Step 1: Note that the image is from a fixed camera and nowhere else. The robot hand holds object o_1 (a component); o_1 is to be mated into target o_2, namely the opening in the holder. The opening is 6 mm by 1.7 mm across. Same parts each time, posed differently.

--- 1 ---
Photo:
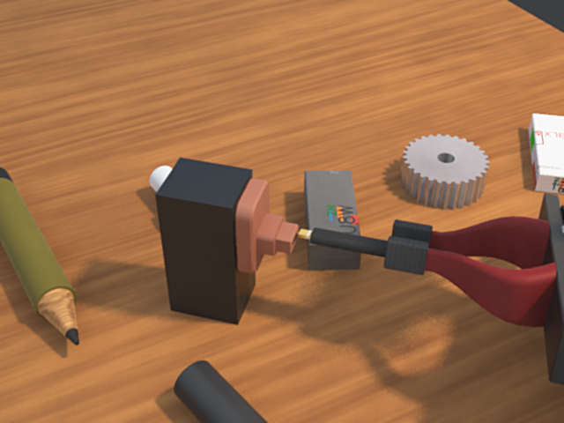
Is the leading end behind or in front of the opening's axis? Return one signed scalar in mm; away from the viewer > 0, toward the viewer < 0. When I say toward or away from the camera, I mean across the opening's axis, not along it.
+3
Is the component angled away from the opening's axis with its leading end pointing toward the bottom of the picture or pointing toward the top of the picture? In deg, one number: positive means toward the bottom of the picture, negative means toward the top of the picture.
0.0
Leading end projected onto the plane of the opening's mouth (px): x=297, y=232
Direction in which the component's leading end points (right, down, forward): [-0.96, -0.17, 0.21]

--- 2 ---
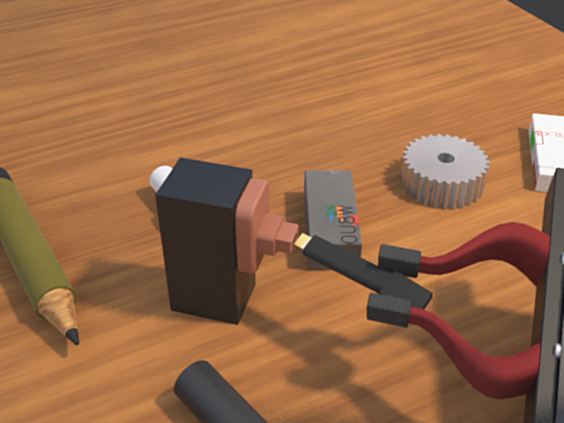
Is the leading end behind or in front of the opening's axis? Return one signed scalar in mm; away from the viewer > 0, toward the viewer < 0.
0
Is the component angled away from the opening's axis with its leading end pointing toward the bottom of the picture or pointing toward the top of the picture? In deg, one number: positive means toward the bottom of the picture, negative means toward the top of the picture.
-14.6
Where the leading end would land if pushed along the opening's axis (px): x=294, y=238
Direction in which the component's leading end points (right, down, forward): [-0.80, -0.39, 0.46]
